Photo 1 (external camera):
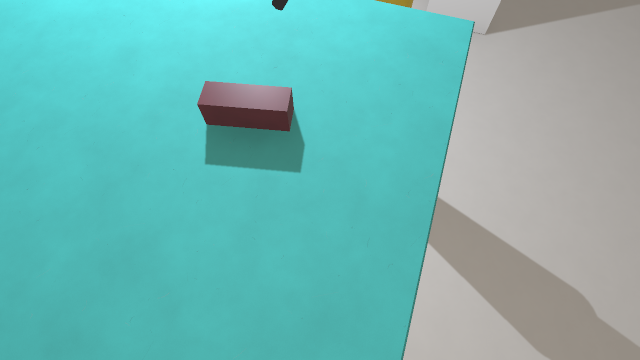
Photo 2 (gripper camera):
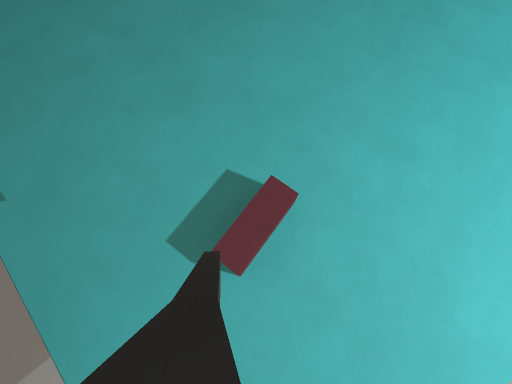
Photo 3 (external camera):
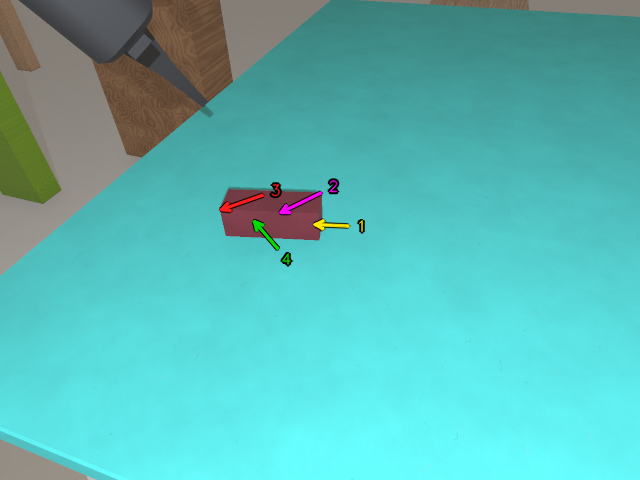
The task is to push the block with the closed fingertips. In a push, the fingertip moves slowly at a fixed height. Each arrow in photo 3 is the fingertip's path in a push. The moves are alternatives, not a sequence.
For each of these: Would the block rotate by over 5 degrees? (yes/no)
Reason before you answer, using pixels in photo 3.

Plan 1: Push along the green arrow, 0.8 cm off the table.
Center of mass: (273, 214)
Path: (277, 248) to (254, 221)
Looking along the push, its line passes 1.7 cm left of the center of mass.
Pushing on the left turns it clockwise.
Answer: yes

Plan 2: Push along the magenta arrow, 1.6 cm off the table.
Center of mass: (273, 214)
Path: (320, 193) to (280, 212)
Looking along the push, its line passes 0.1 cm left of the center of mass.
The fingertip meets that side 46° from head-on, so it slides along it, and the force ends up left of the center of mass.
That turns it clockwise.
Answer: yes
